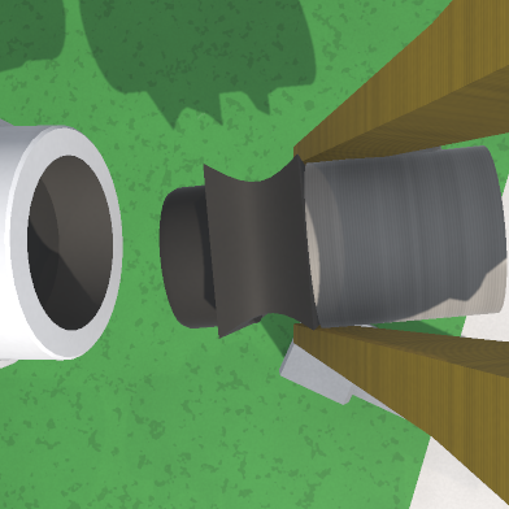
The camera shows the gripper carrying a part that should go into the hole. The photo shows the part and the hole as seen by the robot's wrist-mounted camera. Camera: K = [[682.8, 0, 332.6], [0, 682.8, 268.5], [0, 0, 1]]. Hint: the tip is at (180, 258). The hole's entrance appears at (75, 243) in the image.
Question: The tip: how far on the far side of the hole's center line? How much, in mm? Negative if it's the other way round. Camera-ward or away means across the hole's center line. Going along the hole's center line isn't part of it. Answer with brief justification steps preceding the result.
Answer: Tip at (180, 258), hole at (75, 243)
Gap along the axis ≈ 9.6 mm
Pushed straight in, it lands at (126, 259)
Its miss has a component of 50.6 px further from the camera
Scale that way ≈ 2.81 px/mm
Offset = 50.6 / 2.81 = 18.0 mm
Answer: +18.0
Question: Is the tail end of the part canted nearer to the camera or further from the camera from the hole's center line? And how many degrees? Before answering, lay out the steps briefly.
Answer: If it were straight, the part would be seen about 71° from end-on
It's seen about 74° from end-on
Its tail end leans 74 - 71 = 3° further from the camera, so its tip points nearer to the camera
Answer: Further, 3°
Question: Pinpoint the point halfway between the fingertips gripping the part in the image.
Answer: (307, 245)
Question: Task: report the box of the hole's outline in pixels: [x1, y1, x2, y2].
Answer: [27, 155, 112, 330]
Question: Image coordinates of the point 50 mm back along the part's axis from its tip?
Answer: (476, 231)
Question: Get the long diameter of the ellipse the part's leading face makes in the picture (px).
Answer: 134 px
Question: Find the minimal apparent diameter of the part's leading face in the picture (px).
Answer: 37 px
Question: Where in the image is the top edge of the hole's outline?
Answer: (74, 156)
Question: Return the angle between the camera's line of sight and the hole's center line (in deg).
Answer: 63°
